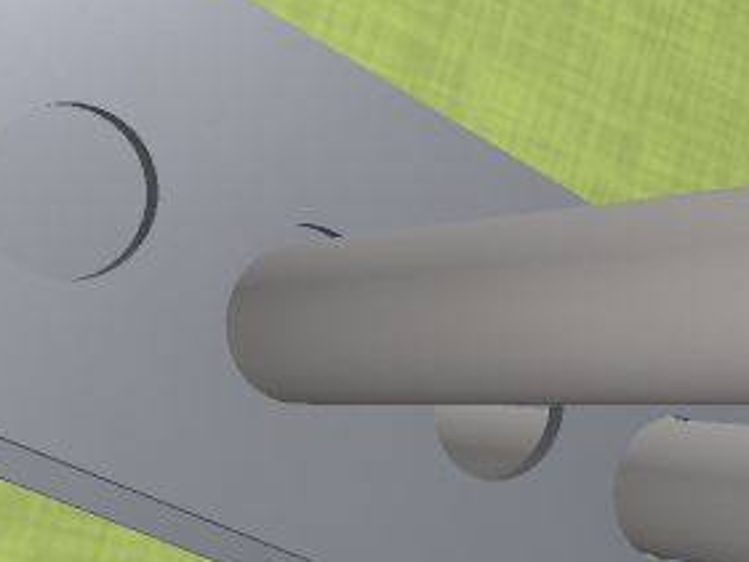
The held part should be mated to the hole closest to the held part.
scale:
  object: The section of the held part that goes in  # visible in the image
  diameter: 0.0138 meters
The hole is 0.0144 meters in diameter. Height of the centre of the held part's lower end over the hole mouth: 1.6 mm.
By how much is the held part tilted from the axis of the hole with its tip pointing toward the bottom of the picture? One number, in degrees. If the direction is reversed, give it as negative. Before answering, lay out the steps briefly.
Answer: Tip at (296, 323)
50 mm back along its center line: (661, 300)
If it were straight, that would be at (650, 332)
The difference has a component of 32.1 px toward the top of the picture
At about 15.12 px/mm, that's 32.1 / 15.12 = 2.1 mm
Its back end leans asin(2.1 / 50) = 2° that way, so its tip points toward the bottom of the picture
Answer: +2
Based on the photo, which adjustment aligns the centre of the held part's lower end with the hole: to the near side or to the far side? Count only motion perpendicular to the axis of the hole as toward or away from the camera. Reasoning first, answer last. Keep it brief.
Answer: Tip at (296, 323), hole at (303, 306)
Gap along the axis ≈ 1.6 mm
Pushed straight in, it lands at (287, 323)
Its miss has a component of 14.8 px to the near side
Scale that way ≈ 10.69 px/mm
Offset = 14.8 / 10.69 = 1.4 mm
Answer: far side
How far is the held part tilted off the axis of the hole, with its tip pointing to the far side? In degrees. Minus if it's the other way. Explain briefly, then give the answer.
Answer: If it were straight, the held part would be seen about 27° from end-on
It's seen about 28° from end-on
Its back end leans 28 - 27 = 1° to the far side, so its tip points to the near side
Answer: -1
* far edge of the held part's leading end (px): (360, 324)
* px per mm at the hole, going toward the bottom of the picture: 11.5
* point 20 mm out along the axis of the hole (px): (422, 307)
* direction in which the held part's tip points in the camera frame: [-0.69, 0.10, 0.71]
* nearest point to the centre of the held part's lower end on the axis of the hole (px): (311, 306)
